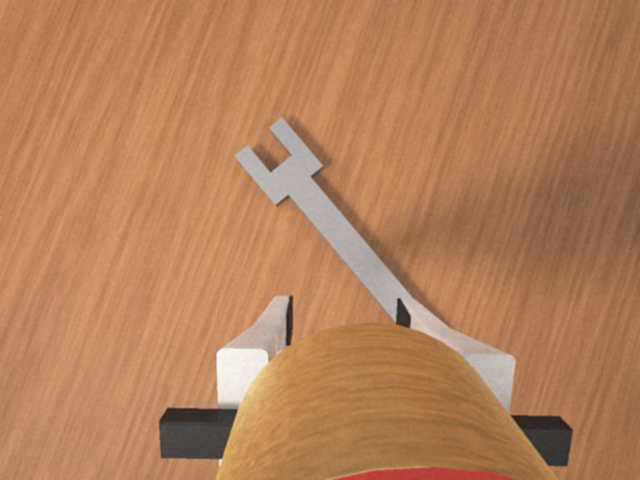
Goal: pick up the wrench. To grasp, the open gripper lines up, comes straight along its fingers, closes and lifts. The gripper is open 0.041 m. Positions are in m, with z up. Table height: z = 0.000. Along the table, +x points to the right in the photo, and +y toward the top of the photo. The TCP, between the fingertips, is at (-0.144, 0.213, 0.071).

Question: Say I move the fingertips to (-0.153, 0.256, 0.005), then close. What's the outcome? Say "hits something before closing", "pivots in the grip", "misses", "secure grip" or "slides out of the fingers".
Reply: hits something before closing

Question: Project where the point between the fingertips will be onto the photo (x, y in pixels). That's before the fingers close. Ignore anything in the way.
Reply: (320, 225)

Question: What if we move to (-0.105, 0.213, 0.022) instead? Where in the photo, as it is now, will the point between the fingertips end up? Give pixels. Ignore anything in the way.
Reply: (412, 304)

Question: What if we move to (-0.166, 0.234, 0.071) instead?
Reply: (288, 260)
